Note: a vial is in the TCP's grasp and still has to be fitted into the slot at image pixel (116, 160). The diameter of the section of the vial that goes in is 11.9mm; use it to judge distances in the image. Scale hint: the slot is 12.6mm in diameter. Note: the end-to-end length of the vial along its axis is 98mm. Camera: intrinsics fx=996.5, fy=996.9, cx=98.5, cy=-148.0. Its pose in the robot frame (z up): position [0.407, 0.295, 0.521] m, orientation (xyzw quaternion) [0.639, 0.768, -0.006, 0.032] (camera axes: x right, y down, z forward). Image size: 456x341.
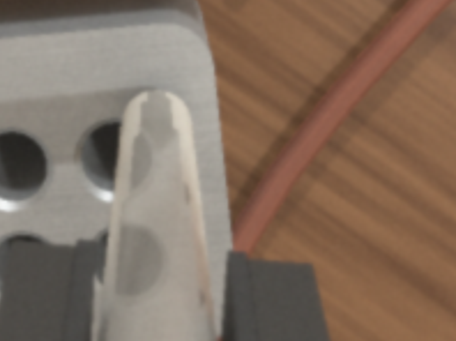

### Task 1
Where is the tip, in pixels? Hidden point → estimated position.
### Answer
(156, 123)
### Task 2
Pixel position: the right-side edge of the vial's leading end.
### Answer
(188, 125)
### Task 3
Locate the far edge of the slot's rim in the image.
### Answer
(113, 195)
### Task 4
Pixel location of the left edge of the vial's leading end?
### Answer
(125, 120)
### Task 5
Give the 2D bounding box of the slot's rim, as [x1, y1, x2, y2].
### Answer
[80, 124, 151, 195]
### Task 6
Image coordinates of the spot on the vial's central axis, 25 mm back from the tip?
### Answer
(156, 174)
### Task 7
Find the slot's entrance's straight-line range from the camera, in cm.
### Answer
18.3 cm
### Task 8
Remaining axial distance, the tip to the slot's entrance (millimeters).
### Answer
2 mm
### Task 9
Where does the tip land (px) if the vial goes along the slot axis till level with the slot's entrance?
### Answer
(156, 118)
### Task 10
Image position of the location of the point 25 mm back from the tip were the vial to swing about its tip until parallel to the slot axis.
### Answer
(156, 174)
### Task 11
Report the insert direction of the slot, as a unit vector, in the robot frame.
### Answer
[0.00, 0.00, -1.00]
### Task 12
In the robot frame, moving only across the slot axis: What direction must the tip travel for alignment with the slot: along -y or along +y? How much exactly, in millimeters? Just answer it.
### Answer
6 mm -y
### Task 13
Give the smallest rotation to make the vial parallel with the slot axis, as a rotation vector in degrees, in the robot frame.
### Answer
[0, 0, 0]
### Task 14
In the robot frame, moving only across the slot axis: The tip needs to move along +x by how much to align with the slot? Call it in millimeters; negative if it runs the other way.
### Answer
9
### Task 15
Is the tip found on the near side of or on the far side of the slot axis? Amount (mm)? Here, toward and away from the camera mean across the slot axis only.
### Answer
8 mm to the near side
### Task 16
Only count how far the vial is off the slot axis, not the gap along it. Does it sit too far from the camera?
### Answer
No.
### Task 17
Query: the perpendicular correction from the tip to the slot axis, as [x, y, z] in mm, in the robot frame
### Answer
[8.6, -5.7, 0.0]
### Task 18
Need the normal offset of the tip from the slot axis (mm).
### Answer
10
